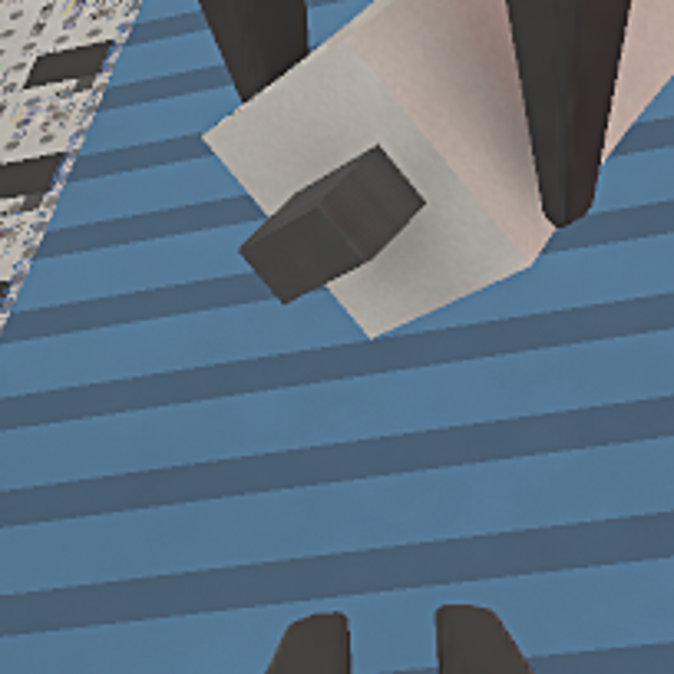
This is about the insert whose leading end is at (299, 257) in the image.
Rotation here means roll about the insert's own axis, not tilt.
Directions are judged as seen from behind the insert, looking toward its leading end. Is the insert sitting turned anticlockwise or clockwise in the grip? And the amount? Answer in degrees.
27° clockwise

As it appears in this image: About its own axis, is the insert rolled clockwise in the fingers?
No
